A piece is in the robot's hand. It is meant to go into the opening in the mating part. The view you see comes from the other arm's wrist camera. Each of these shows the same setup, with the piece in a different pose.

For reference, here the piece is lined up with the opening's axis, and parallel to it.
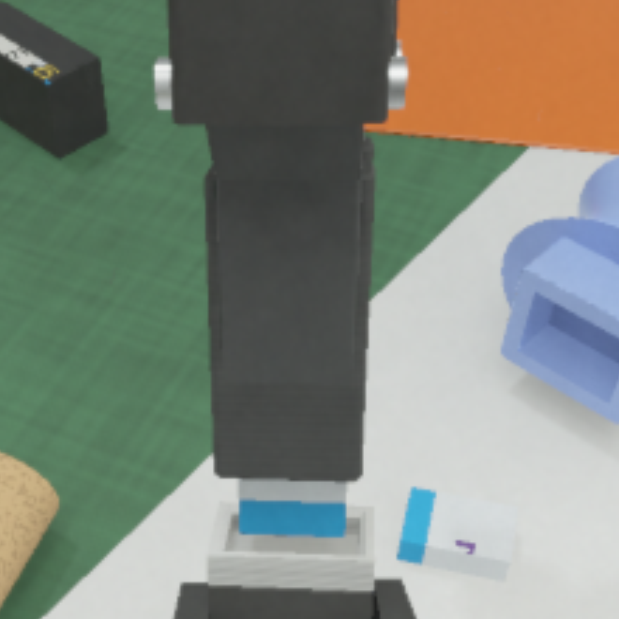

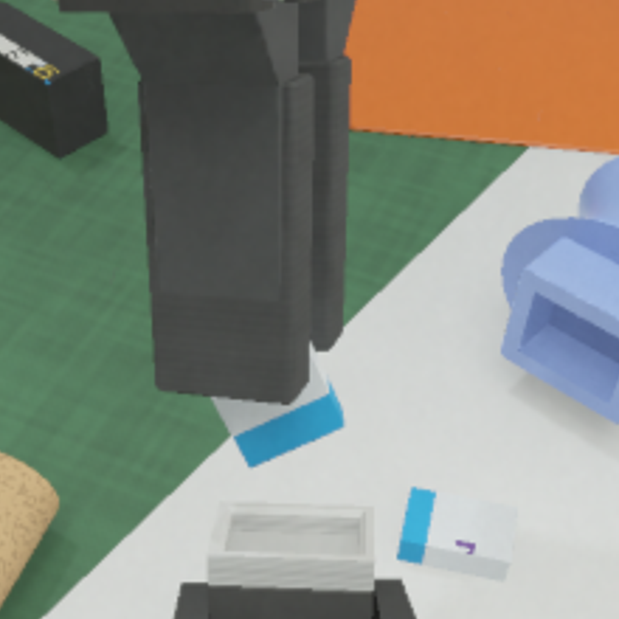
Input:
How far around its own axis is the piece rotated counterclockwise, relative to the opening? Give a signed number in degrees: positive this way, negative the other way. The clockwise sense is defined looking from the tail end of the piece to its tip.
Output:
5

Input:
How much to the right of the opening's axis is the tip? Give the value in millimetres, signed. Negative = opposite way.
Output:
0.4

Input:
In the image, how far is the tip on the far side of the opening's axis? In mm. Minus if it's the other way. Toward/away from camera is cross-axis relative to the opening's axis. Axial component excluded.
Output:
6.3

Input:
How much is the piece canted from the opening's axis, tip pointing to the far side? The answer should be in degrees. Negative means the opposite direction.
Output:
-1

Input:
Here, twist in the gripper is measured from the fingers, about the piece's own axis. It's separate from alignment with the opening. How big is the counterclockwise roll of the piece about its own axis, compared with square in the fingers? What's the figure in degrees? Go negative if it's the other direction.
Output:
15

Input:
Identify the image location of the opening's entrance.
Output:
[293, 529]

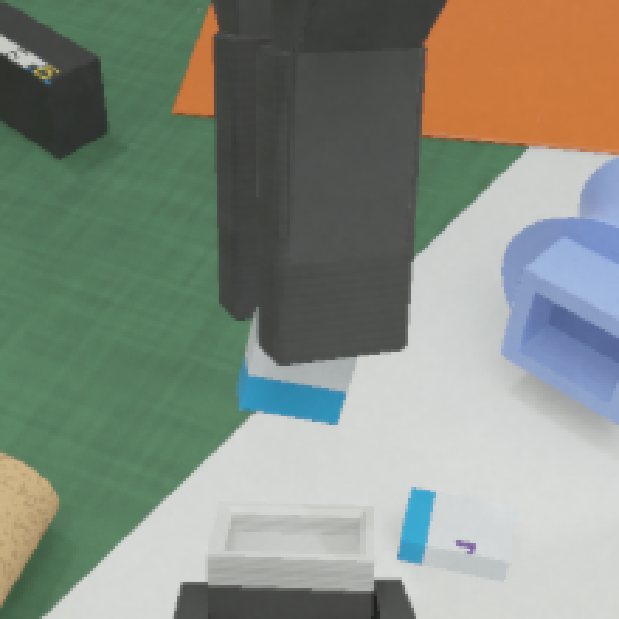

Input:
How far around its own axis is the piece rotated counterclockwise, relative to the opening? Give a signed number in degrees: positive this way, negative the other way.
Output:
9

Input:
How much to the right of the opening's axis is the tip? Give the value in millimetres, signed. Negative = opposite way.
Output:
-1.1

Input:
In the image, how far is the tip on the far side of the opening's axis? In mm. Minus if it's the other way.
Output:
14.5

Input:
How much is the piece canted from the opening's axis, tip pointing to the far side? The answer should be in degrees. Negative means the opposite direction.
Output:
2

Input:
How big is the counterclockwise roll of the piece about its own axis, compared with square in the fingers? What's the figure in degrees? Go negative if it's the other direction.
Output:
-13

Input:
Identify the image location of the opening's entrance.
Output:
[293, 529]
